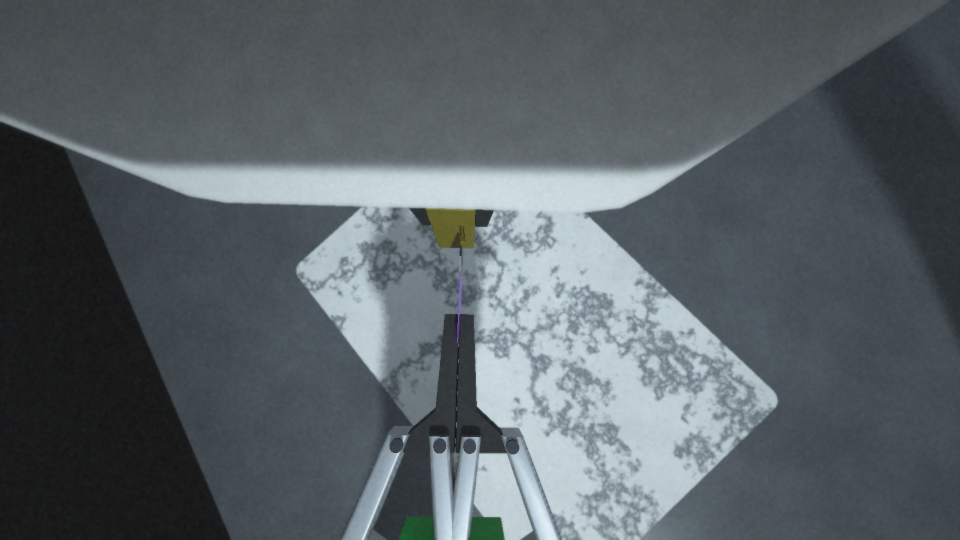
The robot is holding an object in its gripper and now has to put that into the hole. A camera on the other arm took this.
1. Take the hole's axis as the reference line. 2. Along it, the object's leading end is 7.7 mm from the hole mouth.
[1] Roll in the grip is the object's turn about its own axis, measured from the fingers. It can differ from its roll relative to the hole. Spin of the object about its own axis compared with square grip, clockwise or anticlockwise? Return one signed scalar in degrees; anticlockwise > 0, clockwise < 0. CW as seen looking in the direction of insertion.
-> 0
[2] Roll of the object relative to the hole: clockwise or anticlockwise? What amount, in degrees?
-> 0 degrees
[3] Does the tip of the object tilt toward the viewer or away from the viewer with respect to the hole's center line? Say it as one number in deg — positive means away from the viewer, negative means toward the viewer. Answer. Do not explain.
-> 0
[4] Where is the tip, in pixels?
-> (461, 252)
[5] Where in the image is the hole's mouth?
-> (462, 234)
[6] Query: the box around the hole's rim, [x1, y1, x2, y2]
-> [459, 225, 464, 242]
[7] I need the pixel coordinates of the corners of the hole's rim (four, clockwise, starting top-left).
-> (459, 225), (463, 226), (464, 242), (460, 242)
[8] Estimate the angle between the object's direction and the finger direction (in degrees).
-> 0 degrees
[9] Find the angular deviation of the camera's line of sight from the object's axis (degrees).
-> 76 degrees
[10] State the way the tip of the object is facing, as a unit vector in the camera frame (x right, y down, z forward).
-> [0.02, -0.98, 0.21]
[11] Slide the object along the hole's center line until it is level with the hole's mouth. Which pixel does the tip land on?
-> (462, 234)
